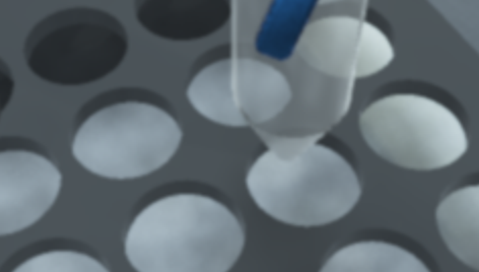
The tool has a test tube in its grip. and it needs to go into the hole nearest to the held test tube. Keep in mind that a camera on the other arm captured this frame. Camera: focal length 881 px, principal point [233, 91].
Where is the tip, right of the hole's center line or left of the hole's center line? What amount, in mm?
Left, 4.8 mm
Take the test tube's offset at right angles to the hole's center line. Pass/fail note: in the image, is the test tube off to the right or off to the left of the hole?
Off to the left
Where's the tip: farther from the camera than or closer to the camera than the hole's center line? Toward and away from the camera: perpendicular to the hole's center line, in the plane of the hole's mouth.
Farther
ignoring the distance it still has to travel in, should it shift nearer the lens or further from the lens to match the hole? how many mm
nearer the lens, 6.1 mm
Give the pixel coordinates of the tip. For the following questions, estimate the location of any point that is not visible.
[286, 150]
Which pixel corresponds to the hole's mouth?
[304, 174]
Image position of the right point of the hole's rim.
[362, 181]
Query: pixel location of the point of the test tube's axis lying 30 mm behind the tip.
[293, 70]
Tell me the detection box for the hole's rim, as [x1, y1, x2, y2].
[246, 127, 362, 225]
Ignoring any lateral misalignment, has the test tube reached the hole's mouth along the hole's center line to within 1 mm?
Yes
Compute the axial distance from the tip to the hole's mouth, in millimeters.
0.5 mm
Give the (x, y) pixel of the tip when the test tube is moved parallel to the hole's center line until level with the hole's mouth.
[286, 151]
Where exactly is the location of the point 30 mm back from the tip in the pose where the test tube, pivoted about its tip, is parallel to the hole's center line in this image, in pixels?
[293, 70]
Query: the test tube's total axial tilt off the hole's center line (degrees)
0°
